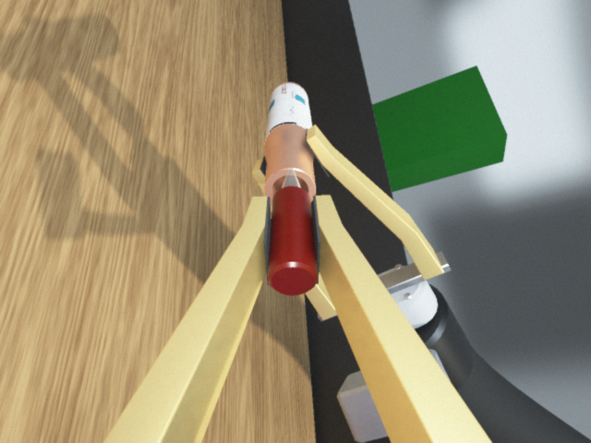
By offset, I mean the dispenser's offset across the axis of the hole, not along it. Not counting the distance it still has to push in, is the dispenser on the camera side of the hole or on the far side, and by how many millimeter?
On the camera side, 13.5 mm.
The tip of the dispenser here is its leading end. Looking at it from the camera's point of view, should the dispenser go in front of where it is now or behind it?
behind
